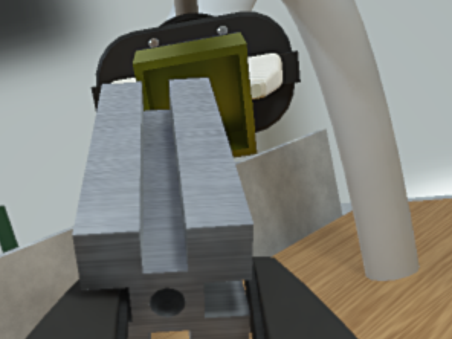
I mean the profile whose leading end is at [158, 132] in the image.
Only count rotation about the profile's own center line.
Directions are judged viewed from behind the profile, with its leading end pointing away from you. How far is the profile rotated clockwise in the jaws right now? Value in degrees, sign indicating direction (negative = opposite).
-3
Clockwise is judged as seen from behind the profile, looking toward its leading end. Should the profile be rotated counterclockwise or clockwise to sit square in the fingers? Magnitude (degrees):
clockwise, 3°
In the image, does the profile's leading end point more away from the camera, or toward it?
away
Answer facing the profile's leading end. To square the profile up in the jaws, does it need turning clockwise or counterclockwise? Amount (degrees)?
counterclockwise, 3°
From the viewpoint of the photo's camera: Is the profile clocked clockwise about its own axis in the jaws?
no
